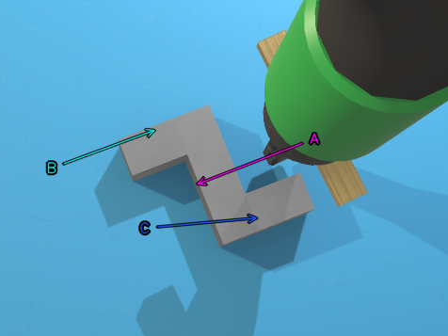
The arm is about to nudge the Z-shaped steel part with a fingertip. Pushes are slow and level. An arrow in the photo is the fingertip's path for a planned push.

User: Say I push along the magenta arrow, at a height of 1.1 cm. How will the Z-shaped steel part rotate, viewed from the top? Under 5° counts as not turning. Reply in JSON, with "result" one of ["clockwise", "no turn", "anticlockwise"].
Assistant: {"result": "no turn"}
